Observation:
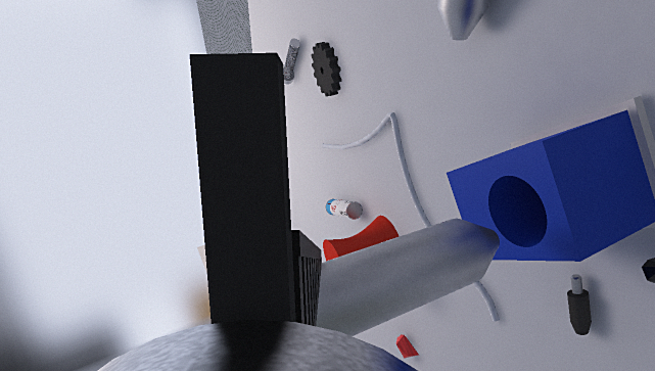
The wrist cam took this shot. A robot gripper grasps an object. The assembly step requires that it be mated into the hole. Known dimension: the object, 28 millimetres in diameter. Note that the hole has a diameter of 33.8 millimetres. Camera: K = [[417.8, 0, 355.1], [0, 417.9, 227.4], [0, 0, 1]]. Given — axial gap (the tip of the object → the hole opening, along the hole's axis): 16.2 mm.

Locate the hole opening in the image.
[515, 212]
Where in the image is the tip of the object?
[490, 239]
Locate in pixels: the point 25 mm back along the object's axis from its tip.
[447, 256]
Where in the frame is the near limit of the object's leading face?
[498, 236]
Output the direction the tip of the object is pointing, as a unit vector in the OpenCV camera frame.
[0.86, -0.26, 0.44]
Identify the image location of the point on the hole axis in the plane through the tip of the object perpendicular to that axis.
[487, 224]
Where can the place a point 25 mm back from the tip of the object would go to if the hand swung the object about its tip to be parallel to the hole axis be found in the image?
[445, 260]
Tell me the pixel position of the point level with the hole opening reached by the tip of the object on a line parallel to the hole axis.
[518, 227]
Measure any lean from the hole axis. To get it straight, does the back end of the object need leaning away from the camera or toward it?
Away from the camera
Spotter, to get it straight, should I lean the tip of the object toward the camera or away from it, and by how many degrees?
Toward the camera, 6.2°
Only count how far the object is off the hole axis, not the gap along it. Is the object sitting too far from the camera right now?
Yes
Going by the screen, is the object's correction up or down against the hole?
The correction is up on the screen.
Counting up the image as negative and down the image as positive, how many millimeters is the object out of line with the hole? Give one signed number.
+6.7 mm
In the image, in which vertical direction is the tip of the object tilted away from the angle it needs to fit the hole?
Down
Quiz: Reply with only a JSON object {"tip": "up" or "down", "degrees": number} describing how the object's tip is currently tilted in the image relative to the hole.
{"tip": "down", "degrees": 2.6}
